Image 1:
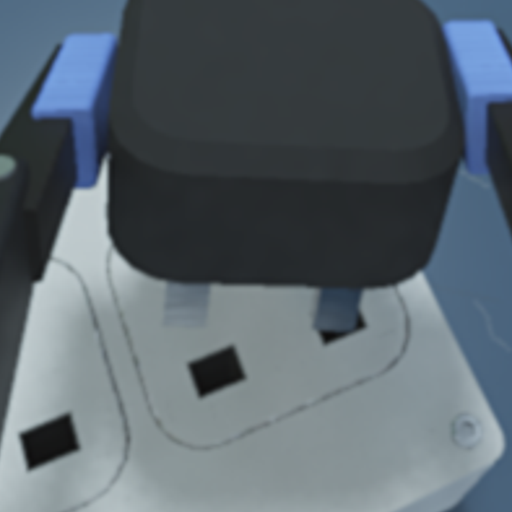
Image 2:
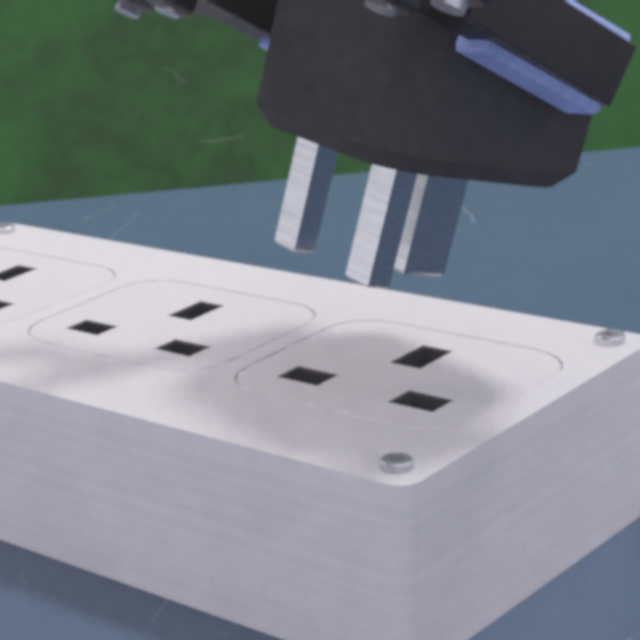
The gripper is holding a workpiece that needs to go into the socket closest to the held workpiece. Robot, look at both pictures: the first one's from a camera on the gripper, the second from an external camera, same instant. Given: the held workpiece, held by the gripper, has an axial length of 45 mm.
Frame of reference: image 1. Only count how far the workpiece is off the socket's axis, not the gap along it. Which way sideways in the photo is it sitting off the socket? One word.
left
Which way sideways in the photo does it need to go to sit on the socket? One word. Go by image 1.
right
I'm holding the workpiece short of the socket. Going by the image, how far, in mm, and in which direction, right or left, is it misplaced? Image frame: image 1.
1 mm, left
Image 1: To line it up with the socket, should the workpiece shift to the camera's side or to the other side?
the other side
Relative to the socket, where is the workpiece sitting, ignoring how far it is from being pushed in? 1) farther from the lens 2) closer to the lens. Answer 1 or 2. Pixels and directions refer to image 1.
2
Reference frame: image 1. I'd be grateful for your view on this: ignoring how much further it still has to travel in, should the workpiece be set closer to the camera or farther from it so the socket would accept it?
farther
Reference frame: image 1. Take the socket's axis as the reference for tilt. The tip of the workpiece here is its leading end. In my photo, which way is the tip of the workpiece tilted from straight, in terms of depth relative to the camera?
Toward the camera
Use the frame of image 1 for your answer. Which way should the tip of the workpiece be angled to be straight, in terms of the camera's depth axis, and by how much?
Away from the camera, 16°
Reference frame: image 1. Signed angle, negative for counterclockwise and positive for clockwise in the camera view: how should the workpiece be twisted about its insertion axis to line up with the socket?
-23°
